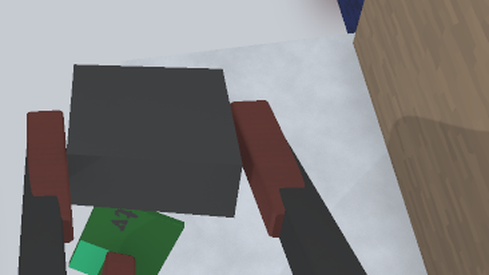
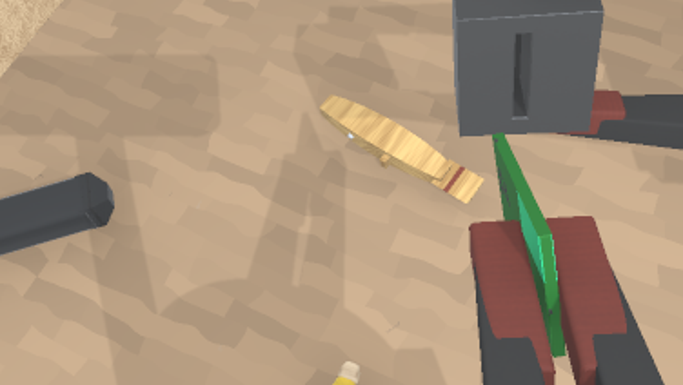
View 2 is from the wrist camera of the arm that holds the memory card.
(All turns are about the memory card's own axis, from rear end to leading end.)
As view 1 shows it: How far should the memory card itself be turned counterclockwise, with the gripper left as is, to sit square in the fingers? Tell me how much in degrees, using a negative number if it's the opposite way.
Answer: 4.9
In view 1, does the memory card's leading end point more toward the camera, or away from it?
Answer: Toward
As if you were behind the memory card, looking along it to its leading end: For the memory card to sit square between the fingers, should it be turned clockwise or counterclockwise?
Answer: Clockwise
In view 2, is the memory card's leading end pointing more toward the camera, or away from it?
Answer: Away
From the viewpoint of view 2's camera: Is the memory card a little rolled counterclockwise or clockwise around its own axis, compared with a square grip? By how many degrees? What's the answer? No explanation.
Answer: Counterclockwise, 4.9 degrees
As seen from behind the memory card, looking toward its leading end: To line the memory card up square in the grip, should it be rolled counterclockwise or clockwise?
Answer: Clockwise
